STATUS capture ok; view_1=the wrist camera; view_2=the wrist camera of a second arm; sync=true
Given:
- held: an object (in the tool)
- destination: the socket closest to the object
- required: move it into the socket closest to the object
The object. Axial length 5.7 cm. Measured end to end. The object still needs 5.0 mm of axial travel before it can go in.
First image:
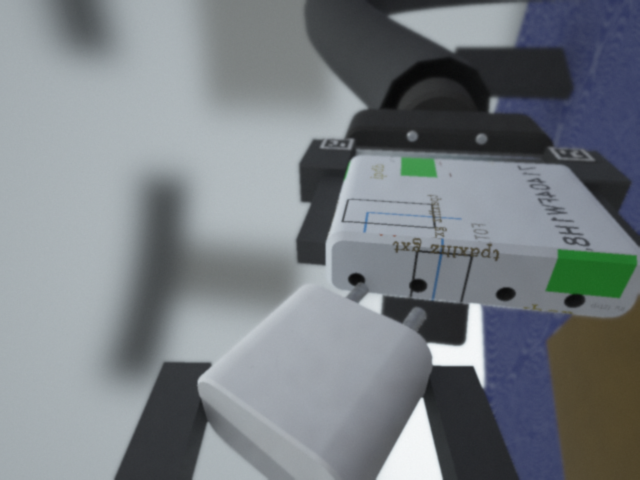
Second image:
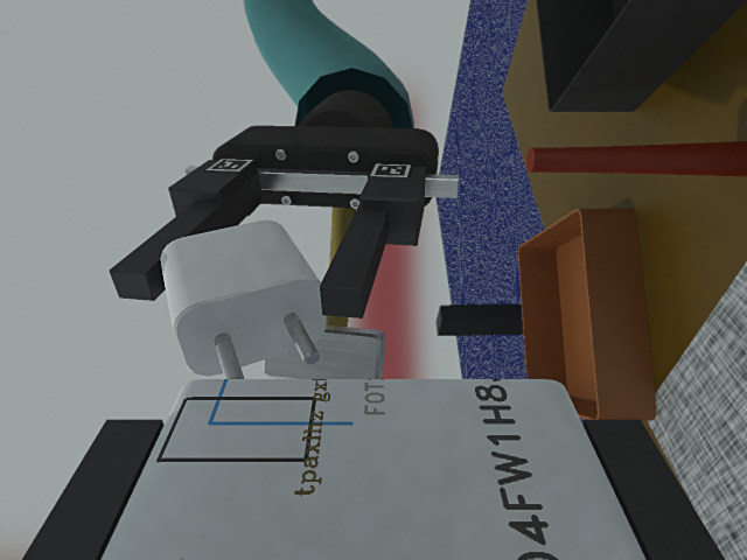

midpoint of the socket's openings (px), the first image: (387, 282)
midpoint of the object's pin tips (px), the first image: (390, 299)
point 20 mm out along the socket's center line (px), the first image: (384, 329)
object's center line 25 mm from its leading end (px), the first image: (347, 353)
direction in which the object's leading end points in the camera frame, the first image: [0.58, -0.47, 0.67]
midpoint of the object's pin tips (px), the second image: (275, 371)
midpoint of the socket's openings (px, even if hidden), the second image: (266, 394)
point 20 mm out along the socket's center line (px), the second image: (280, 339)
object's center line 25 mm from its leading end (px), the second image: (251, 314)
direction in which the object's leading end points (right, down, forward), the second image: [0.43, 0.51, -0.75]
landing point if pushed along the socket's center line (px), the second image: (271, 386)
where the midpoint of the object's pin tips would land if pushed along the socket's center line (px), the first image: (391, 289)
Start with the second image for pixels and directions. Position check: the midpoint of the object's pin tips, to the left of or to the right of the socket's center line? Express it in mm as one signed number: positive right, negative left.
0.7
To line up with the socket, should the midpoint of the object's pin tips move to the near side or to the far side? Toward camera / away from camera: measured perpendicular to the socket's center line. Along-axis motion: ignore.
far side
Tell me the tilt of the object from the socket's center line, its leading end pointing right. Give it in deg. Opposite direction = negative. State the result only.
25
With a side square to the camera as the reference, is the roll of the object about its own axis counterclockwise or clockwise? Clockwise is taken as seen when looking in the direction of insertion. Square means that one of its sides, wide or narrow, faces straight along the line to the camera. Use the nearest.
counterclockwise
